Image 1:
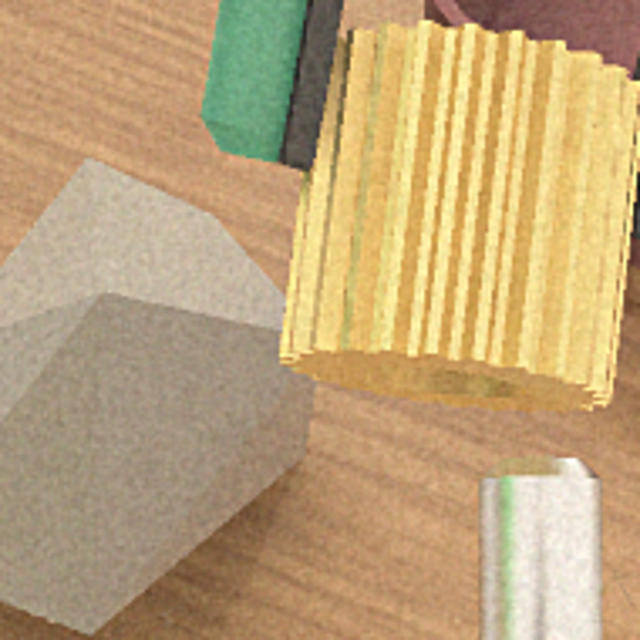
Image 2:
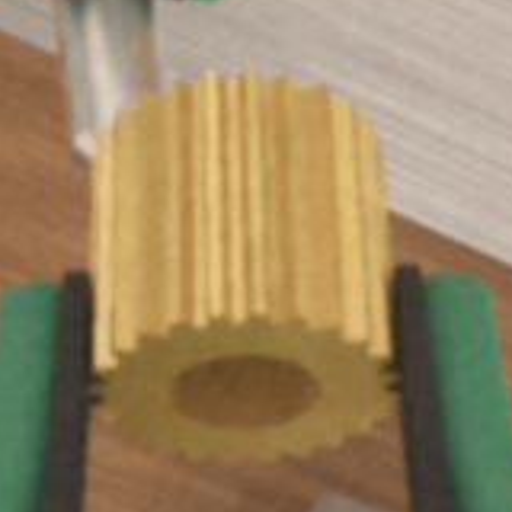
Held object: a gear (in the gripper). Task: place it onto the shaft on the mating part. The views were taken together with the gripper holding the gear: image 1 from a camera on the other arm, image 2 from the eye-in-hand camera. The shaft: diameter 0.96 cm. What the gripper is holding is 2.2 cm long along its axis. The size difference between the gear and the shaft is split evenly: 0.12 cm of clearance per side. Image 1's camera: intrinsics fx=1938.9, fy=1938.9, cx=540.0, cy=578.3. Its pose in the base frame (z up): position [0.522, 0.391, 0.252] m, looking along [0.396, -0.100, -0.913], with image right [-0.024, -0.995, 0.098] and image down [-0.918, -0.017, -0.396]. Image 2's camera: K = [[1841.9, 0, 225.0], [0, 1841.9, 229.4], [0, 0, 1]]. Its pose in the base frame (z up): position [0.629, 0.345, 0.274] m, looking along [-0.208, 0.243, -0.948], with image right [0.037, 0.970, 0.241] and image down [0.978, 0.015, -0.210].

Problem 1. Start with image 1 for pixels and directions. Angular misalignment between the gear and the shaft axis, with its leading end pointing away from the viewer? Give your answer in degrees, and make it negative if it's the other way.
-2
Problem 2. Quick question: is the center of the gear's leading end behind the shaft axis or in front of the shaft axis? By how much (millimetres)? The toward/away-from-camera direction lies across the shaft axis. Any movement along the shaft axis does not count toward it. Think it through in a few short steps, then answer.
Image 1: leading end at (445, 382), shaft at (540, 460)
Image 2: leading end at (237, 158), shaft at (126, 164)
Let g be the gap along the axis, d the offset away from image 1's camera, and s the offset to the right in image 1
s ≈ -7.1 mm
In image 1 it looks 5.7 mm out along the axis: 1.0 g - 0.08 d = 5.7
In image 2 it looks 0.7 mm out along the axis: 0.81 g + 0.55 d - 0.19 s = 0.7
Solving: g = 5.0 mm, d = -8.6 mm
=> 8.6 mm in front
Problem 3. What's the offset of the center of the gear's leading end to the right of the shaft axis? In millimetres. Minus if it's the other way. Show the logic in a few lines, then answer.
Leading end at (445, 382), shaft at (540, 460)
Gap along the axis ≈ 5.0 mm
Pushed straight on, it lands at (445, 451)
Its miss has a component of 94.8 px to the left
Scale that way ≈ 13.35 px/mm
Offset = 94.8 / 13.35 = 7.1 mm
=> -7.1
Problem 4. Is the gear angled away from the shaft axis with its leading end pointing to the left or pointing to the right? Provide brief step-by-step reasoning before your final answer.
Leading end at (445, 382)
20 mm back along its center line: (477, 113)
If it were straight, that would be at (445, 109)
The difference has a component of 31.7 px to the right
At about 13.68 px/mm, that's 31.7 / 13.68 = 2.3 mm
Its back end leans asin(2.3 / 20) = 7° that way, so its leading end points to the left
=> left
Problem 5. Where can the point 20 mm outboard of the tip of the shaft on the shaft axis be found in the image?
(540, 202)
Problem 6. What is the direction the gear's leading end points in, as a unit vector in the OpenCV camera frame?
[-0.12, 0.99, -0.05]
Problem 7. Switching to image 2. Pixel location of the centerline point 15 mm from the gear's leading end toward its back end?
(242, 310)
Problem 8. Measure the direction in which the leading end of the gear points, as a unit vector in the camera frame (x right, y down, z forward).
[-0.02, -0.83, 0.55]
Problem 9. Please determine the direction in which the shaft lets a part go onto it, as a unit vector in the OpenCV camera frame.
[-0.14, -0.82, 0.55]
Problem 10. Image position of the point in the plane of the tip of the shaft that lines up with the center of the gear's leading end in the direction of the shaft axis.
(229, 111)
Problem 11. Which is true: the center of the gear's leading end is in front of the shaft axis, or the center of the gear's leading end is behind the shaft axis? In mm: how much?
5.3 mm in front
